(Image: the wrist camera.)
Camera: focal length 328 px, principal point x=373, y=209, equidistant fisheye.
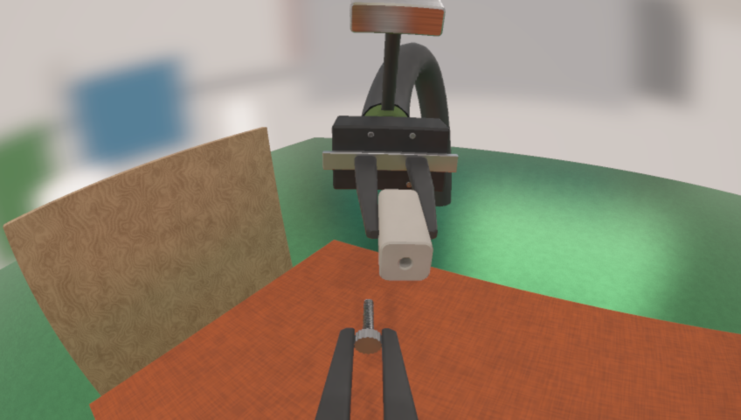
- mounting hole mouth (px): x=405, y=263
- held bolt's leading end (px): x=368, y=302
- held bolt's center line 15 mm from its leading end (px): x=368, y=324
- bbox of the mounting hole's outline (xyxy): [399, 258, 411, 268]
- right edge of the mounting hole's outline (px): x=411, y=263
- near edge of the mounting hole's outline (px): x=405, y=258
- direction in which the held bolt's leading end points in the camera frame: [0.00, -0.46, 0.89]
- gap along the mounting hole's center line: 1.6 mm
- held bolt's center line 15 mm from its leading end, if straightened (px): x=368, y=324
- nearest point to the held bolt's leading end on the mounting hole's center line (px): x=405, y=265
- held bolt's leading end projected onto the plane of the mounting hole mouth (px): x=368, y=300

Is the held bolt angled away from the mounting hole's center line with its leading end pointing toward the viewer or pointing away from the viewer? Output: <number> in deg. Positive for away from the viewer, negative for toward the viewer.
0

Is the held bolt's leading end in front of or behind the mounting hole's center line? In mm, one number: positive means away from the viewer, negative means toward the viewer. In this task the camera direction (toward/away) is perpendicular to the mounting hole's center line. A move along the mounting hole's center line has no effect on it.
+21.4
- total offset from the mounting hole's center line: 28.1 mm
